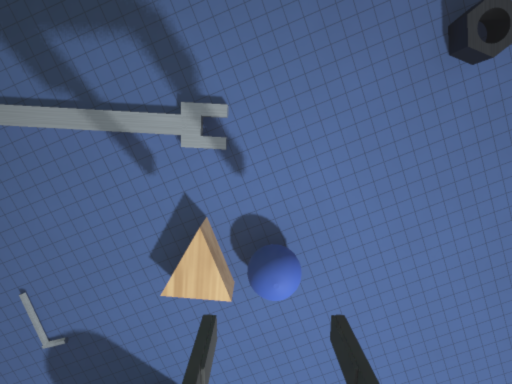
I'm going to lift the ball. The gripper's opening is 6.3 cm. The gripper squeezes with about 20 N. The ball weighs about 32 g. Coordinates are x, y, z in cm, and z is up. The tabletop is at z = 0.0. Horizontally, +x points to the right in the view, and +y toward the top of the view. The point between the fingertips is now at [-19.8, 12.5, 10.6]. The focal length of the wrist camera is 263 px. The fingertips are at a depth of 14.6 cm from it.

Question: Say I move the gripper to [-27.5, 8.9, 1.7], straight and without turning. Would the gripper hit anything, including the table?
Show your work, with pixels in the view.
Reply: Path of the gripper's tip: [273, 326] to [182, 295]
Height above the table: 10.6 cm to 1.7 cm
After 10.3 cm, a finger hits the triangular wooden block at [228, 295].
Answer: Yes.
